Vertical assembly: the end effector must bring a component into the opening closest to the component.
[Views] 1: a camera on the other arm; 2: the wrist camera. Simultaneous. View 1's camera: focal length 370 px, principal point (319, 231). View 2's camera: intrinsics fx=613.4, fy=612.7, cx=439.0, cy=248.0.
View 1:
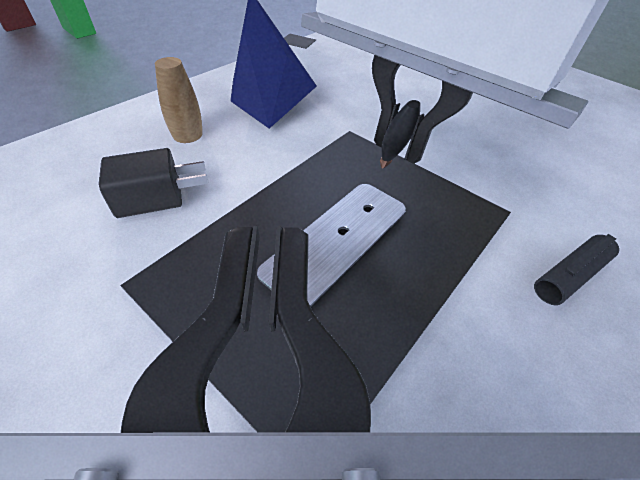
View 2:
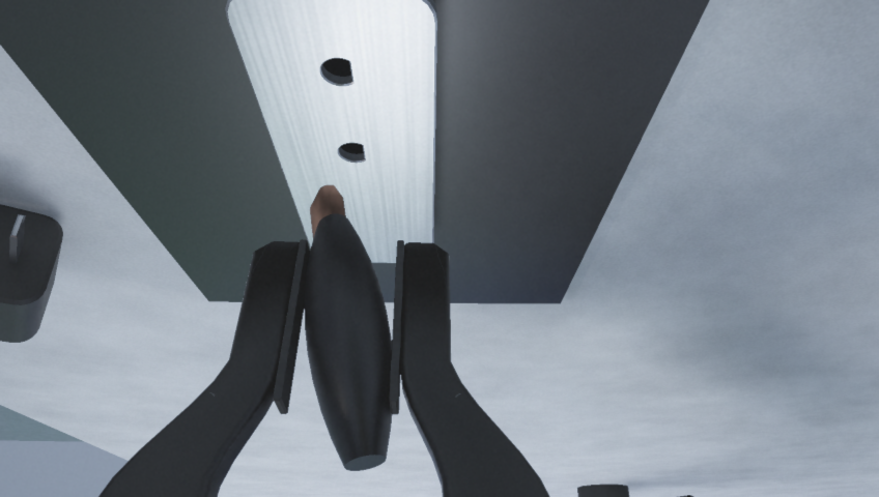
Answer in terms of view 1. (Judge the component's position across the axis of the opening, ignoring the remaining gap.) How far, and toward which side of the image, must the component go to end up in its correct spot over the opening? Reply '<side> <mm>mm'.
left 3mm
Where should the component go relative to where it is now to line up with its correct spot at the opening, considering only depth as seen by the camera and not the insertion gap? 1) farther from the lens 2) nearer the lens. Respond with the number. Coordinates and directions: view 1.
2
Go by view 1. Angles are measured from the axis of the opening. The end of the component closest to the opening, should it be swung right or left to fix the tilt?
It should be swung right.
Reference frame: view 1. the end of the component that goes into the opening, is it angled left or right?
left
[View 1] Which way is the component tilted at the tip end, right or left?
Left
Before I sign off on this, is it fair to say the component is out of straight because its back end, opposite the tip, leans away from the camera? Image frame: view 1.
No
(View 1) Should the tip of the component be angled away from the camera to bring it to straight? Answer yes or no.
no
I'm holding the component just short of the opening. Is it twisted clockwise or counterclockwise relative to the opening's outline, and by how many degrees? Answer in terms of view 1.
Clockwise, 8 degrees.
